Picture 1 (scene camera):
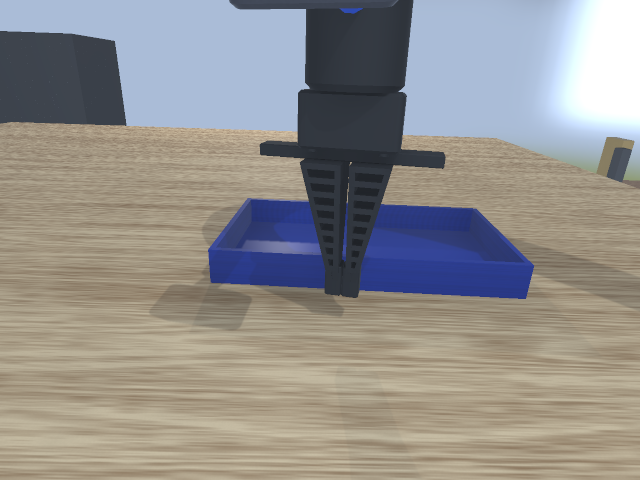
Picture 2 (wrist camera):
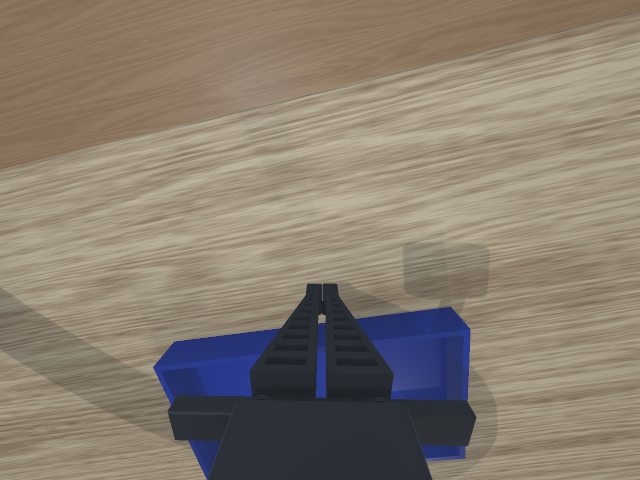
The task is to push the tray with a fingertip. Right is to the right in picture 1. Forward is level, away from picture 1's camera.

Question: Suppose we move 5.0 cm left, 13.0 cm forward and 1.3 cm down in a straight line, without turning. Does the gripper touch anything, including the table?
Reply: Yes.
